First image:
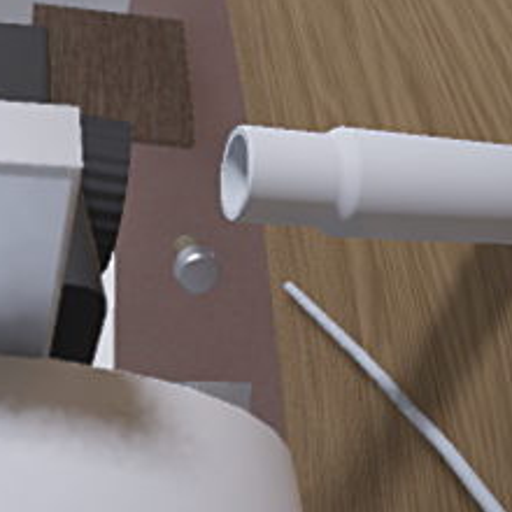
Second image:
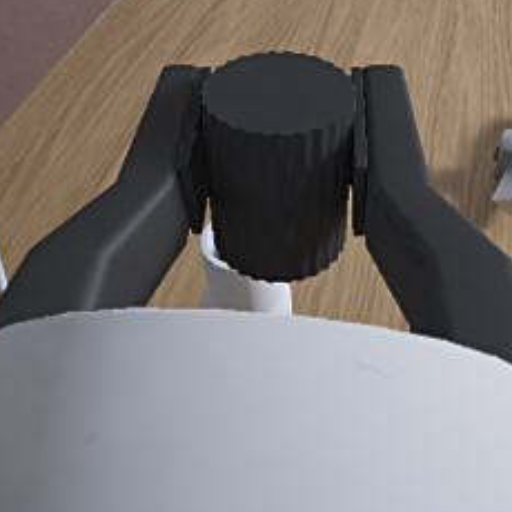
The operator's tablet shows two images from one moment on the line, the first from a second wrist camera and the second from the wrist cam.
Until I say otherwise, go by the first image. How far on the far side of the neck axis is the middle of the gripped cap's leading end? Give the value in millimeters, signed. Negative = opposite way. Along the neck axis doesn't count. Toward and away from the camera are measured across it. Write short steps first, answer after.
The first image: leading end at (115, 198), neck at (234, 173)
The second image: leading end at (279, 234), neck at (239, 239)
Let g be the gap along the axis, d the offset away from the first image's camera, and s the offset downward in the first image
s ≈ 6.2 mm
In the first image it looks 18.0 mm out along the axis: 0.95 g + 0.31 d - 0.01 s = 18.0
In the second image it looks 7.2 mm across the axis (right is positive): -0.53 d - 0.85 s = 7.2
Solving: g = 26.7 mm, d = -23.5 mm
=> -23.5

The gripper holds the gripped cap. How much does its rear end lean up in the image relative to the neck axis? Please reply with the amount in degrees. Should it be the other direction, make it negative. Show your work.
Leading end at (115, 198)
10 mm back along its center line: (52, 187)
If it were straight, that would be at (51, 191)
The difference has a component of 4.2 px up in the image
At about 6.44 px/mm, that's 4.2 / 6.44 = 0.7 mm
Its rear end leans asin(0.7 / 10) = 4° that way, so its leading end points down in the image
=> 4

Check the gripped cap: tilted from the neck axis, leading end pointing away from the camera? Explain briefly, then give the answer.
If it were straight, the gripped cap would be seen about 82° from end-on
It's seen about 83° from end-on
Its rear end leans 83 - 82 = 1° away from the camera, so its leading end points toward the camera
=> no
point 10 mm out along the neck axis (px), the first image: (185, 168)
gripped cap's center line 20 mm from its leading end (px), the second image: (278, 146)
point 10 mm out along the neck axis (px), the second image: (236, 209)
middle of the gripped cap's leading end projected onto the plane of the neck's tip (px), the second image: (284, 316)
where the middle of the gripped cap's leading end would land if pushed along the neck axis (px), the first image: (274, 211)

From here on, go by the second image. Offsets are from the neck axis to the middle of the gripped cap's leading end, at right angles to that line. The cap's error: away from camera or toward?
Toward the camera.

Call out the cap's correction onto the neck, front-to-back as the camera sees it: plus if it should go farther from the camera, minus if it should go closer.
+22.9 mm
